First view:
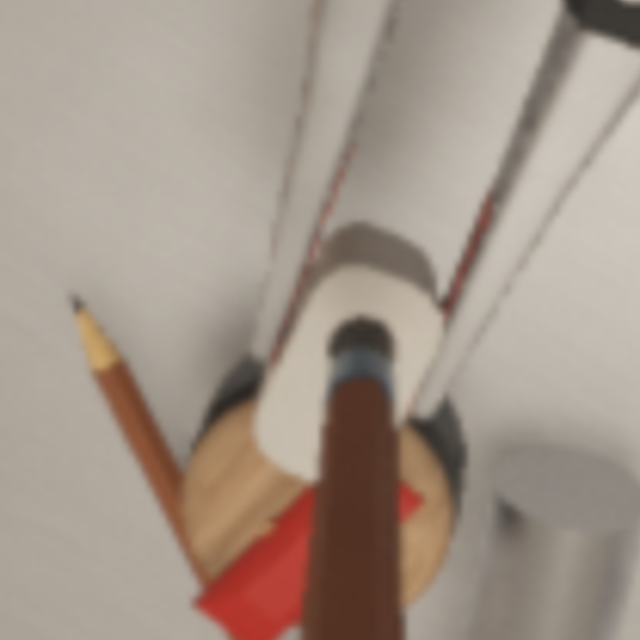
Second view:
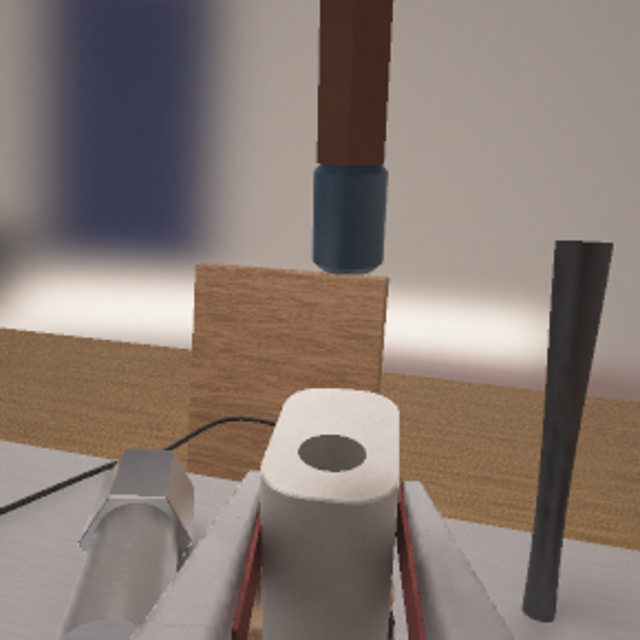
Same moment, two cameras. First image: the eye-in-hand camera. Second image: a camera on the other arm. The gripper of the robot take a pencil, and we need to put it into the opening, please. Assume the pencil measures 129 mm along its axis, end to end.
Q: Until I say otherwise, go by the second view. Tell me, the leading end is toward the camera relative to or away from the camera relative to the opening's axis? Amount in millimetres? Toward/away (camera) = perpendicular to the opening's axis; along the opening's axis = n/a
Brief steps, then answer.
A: The second view: leading end at (347,267), opening at (332,452)
The first view: leading end at (361,380), opening at (362,349)
Let g be the gap along the axis, d the offset away from the second view's camera, and s the offset to the right in the second view
s ≈ 1.2 mm
In the second view it looks 22.6 mm out along the axis: 0.85 g + 0.53 d = 22.6
In the first view it looks 3.8 mm out along the axis: 0.26 g + 0.92 d - 0.3 s = 3.8
Solving: g = 28.9 mm, d = -3.6 mm
So: Toward, 3.6 mm
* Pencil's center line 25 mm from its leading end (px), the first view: (358,442)
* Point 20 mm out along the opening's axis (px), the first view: (360,389)
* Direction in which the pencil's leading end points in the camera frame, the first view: [0.09, -0.29, 0.95]
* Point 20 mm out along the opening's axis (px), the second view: (336,324)
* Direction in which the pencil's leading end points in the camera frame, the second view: [0.00, 0.94, 0.34]
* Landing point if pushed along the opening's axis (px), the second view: (339,466)
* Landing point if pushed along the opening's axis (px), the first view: (363,323)
